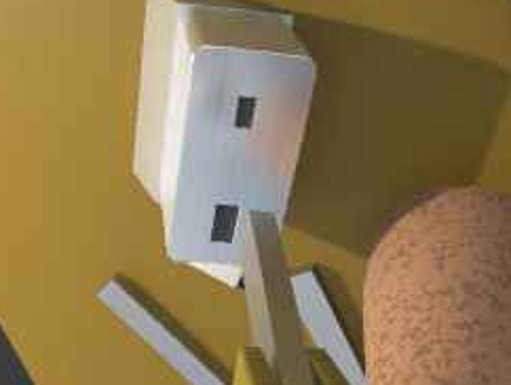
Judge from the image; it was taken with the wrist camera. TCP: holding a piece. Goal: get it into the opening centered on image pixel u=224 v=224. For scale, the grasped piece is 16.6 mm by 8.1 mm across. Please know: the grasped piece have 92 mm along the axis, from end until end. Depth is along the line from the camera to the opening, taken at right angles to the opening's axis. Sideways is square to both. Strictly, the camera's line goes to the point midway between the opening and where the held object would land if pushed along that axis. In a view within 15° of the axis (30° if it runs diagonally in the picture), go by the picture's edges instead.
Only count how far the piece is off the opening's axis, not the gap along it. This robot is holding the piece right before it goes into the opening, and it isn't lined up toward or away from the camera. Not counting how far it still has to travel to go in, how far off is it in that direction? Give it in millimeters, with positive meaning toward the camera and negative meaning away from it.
+28.4 mm
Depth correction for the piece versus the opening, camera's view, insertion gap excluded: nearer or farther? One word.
farther
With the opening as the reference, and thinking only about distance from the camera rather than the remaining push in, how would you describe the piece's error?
Closer to the camera than the target
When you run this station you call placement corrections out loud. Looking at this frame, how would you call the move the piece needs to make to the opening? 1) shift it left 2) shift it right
1
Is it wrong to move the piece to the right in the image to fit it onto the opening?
Yes
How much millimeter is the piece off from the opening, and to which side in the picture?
10.0 mm to the right
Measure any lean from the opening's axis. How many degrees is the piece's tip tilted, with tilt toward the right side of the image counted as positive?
2°
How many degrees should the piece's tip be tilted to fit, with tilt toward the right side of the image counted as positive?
-2°
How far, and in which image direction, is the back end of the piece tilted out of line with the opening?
2° to the left
